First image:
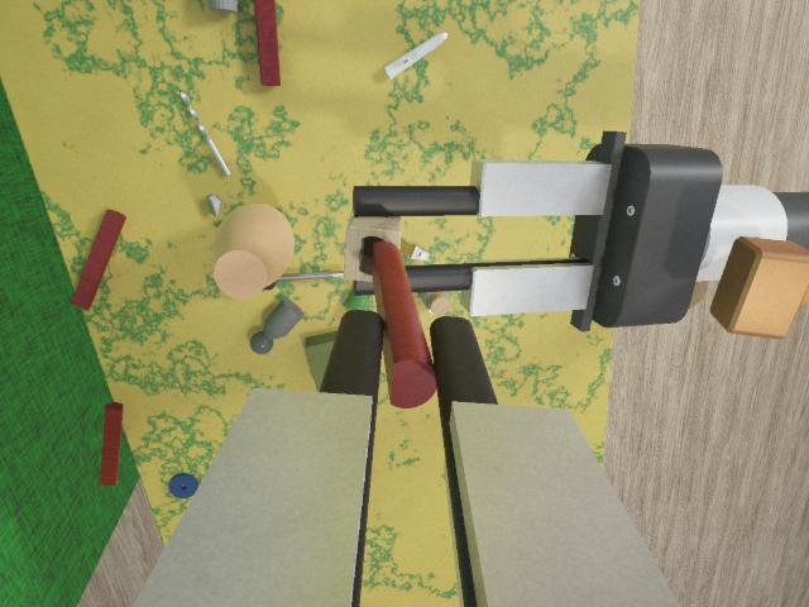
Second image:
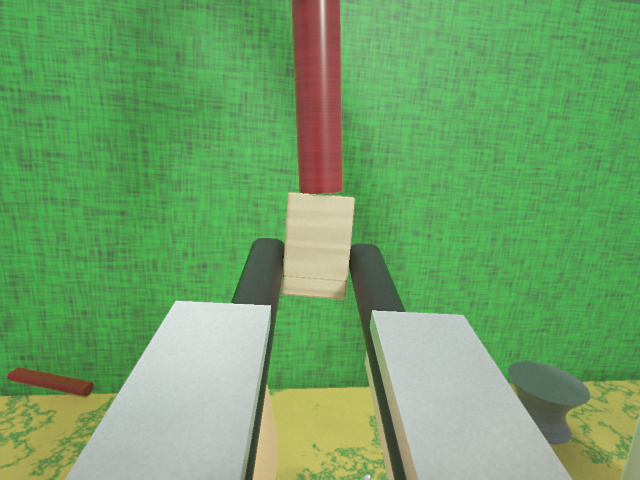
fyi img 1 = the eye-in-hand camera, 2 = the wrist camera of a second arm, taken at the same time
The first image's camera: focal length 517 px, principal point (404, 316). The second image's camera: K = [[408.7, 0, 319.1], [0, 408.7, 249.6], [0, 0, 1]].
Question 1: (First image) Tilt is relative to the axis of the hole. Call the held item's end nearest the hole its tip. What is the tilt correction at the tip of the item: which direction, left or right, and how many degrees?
Right, 7°

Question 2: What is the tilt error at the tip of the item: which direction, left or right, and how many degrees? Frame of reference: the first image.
Left, 7°

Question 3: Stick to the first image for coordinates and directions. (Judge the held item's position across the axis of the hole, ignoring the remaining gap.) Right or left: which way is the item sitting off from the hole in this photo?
right

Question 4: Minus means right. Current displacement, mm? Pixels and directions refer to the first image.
-5 mm

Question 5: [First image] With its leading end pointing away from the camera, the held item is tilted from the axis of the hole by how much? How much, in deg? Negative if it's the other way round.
-5

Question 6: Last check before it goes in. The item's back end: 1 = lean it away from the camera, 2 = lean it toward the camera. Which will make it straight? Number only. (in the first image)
2
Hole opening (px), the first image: (371, 256)
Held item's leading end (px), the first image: (382, 258)
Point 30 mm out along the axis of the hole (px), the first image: (367, 277)
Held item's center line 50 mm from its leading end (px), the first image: (394, 315)
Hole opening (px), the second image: (321, 194)
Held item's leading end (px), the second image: (320, 191)
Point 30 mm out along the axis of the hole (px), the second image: (328, 108)
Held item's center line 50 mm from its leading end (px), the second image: (316, 31)
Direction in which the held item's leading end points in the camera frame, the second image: [0.03, 0.97, 0.26]
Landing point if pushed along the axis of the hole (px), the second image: (320, 194)
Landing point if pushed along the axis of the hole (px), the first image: (383, 257)
